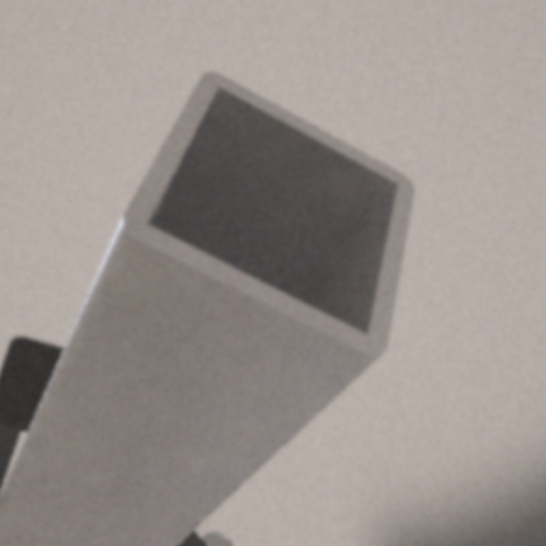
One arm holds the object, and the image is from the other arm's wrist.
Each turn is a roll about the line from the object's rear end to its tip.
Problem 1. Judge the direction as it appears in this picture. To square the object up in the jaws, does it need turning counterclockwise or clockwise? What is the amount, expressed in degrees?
counterclockwise, 8°
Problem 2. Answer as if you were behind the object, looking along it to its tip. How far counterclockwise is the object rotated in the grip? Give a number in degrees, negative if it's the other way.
8
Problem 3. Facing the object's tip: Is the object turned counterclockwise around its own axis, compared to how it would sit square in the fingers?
no
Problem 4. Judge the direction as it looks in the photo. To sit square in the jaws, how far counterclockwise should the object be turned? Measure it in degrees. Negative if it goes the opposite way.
8
